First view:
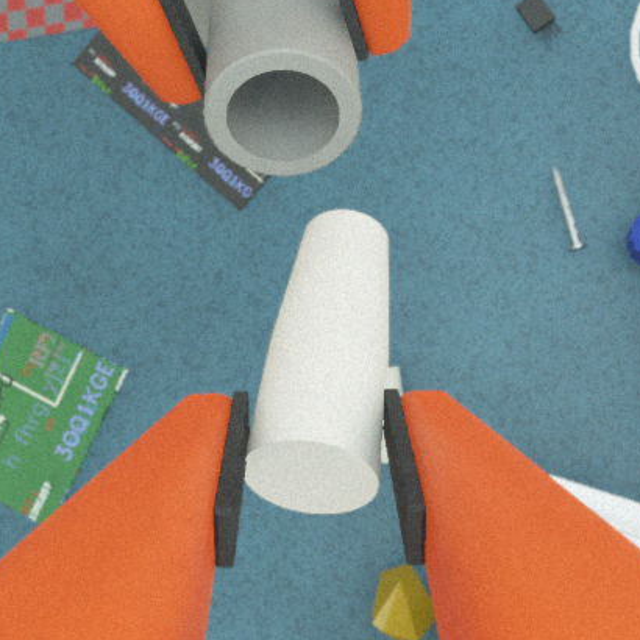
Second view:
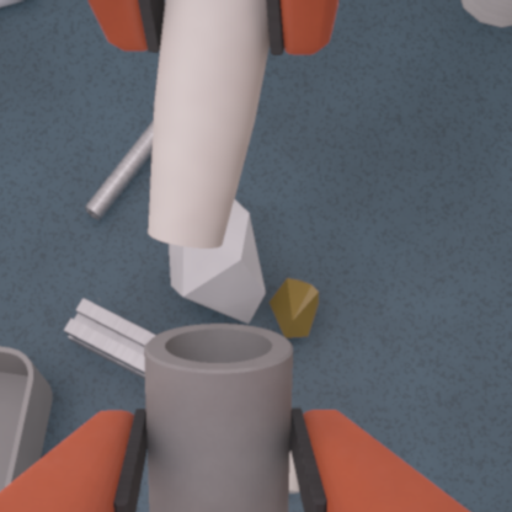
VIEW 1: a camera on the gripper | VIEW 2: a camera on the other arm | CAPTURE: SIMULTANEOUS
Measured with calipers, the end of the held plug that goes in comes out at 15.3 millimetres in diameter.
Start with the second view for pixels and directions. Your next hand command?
Swing the held plug's tail end 9° left, pivoting on its tip. Shift the held plug 5.0 mm right and 13.4 mm closer to the camera. Then guide it straight in.

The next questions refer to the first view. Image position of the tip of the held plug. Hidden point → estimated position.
(346, 240)

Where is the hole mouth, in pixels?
(283, 117)

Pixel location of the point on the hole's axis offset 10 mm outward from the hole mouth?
(284, 163)

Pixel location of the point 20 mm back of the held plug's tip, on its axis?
(329, 351)

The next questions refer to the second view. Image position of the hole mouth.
(218, 345)

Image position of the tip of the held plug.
(185, 238)

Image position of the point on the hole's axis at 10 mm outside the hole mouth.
(218, 280)

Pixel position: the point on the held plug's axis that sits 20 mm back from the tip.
(205, 109)

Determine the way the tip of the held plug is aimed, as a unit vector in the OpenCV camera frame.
[-0.16, 0.93, 0.34]

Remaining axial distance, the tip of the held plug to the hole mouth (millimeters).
13.5 mm

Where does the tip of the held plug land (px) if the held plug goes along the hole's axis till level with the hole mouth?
(186, 319)

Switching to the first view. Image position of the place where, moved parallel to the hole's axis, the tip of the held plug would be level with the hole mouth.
(341, 177)

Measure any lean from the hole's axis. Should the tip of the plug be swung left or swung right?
It should be swung left.

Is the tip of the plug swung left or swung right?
It's swung right.

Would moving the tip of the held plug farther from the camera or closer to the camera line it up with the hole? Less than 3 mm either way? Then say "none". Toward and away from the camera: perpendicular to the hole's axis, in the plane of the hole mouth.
Closer

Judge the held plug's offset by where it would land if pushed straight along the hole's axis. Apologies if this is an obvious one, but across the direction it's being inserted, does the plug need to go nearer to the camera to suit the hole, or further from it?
nearer
